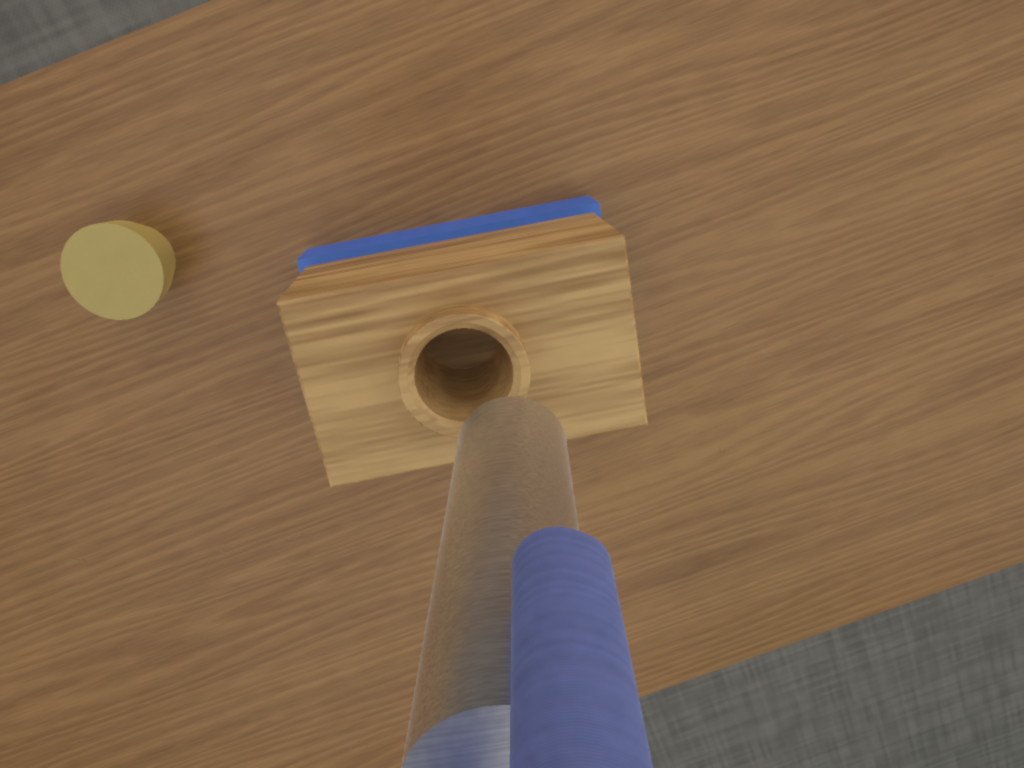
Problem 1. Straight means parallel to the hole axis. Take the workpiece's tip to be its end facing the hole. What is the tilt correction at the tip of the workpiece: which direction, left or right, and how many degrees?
Left, 5°

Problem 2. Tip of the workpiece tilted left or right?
Right

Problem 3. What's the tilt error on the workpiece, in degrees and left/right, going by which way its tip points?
5° right

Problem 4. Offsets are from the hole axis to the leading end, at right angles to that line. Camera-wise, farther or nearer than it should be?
Farther

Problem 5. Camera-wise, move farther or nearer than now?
Nearer

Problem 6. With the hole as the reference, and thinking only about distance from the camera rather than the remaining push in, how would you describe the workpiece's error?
Further from the camera than the target

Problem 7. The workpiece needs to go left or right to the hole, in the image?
Left
